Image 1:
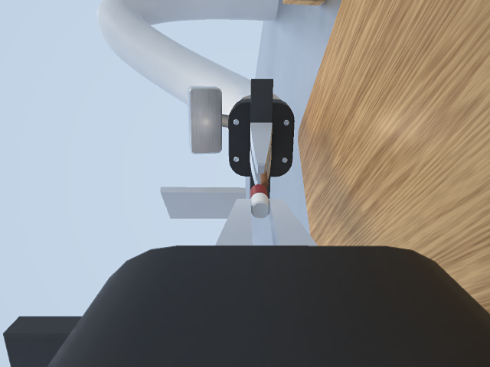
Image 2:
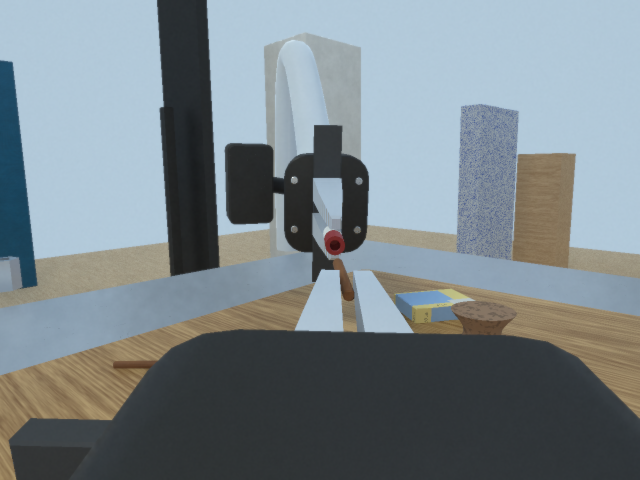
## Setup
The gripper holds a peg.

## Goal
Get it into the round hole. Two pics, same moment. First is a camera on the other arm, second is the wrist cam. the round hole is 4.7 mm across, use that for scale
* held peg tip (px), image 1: [264, 185]
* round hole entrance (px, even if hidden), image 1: [258, 192]
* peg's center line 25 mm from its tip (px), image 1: [264, 175]
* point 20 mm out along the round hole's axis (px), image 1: [257, 181]
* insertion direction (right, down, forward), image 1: [0.01, 0.28, -0.96]
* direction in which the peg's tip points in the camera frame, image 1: [-0.02, 0.24, -0.97]
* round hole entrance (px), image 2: [335, 245]
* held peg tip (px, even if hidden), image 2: [337, 262]
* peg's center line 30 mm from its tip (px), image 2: [347, 290]
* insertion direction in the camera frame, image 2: [-0.05, -0.22, 0.97]
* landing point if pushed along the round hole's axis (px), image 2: [335, 254]
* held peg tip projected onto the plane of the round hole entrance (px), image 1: [265, 192]
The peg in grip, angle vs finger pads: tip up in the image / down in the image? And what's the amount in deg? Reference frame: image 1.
up, 6°
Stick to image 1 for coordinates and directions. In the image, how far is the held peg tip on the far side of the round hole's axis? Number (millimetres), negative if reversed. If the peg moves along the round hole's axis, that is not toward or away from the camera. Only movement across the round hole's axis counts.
0.8
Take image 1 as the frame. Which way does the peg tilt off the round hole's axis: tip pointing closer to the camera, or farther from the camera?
closer
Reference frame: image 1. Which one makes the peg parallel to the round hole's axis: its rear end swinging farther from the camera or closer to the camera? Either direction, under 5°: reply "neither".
neither
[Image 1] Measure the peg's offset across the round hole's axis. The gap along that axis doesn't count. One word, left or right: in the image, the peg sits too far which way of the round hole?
right
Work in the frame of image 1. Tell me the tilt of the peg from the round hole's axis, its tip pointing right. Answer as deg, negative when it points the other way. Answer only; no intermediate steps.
-2
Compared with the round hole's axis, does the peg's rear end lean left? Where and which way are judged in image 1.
no
